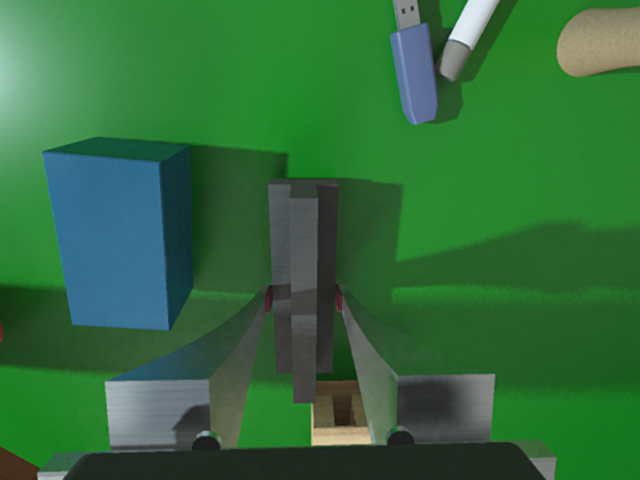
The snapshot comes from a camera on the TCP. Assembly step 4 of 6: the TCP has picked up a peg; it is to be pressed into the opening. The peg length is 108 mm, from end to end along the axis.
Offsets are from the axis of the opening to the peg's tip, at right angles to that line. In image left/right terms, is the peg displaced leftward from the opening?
Yes

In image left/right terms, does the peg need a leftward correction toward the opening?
No

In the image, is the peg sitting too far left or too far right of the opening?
Left

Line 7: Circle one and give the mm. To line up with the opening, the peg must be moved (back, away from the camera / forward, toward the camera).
Back, away from the camera, 1.8 mm

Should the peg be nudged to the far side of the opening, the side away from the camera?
Yes

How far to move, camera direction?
1.8 mm away from the camera.
